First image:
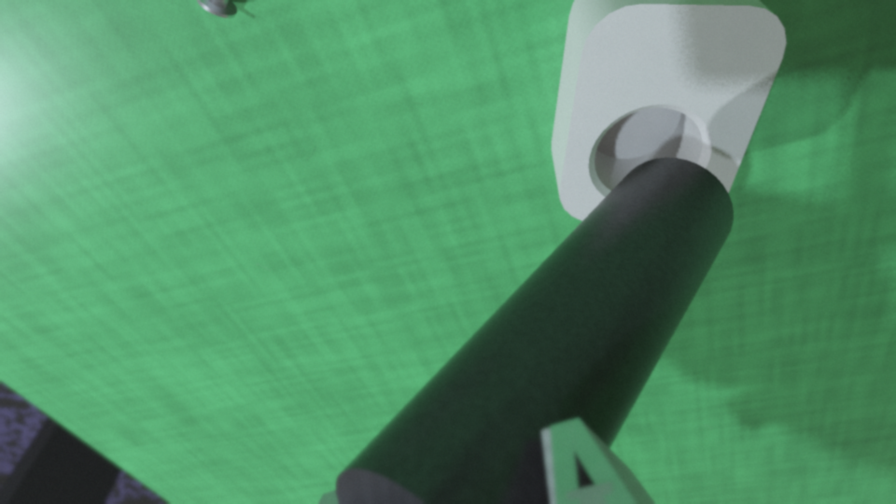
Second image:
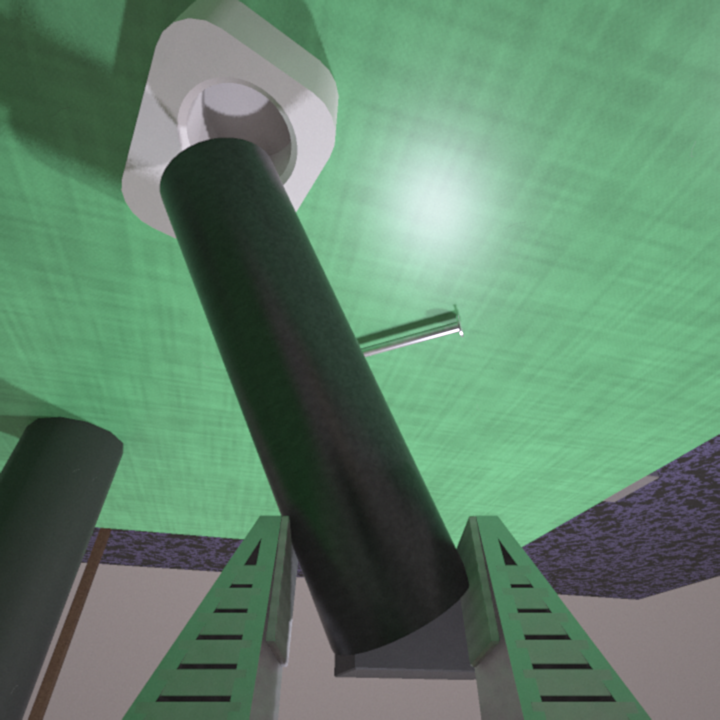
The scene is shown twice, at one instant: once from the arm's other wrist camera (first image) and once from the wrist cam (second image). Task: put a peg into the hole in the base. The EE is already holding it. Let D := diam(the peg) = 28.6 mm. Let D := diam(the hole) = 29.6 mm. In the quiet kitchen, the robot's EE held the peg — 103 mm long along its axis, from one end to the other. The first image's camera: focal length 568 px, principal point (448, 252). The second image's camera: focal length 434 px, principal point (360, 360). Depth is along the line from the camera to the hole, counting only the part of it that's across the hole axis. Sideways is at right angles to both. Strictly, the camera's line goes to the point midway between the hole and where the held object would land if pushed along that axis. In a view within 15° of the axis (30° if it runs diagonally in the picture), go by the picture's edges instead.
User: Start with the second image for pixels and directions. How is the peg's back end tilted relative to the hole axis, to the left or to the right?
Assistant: Right
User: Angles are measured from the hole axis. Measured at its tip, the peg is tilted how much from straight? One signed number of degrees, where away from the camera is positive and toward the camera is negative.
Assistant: -5.9°
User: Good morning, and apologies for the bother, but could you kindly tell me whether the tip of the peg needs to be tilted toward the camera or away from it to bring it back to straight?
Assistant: Away
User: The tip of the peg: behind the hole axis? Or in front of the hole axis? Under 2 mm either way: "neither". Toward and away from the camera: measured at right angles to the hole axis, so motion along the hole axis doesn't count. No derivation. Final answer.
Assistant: neither
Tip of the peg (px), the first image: (671, 211)
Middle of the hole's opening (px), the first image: (649, 159)
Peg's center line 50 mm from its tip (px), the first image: (587, 323)
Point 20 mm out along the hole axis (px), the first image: (666, 201)
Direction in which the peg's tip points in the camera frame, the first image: [0.58, -0.48, 0.66]
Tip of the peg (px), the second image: (220, 185)
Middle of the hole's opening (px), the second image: (238, 143)
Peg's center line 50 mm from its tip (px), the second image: (294, 360)
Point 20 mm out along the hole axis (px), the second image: (224, 178)
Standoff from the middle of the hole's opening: 24 mm
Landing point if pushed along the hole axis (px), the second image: (237, 142)
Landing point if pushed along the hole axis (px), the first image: (650, 159)
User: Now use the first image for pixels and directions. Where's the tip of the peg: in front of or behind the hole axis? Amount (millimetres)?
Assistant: 0 mm
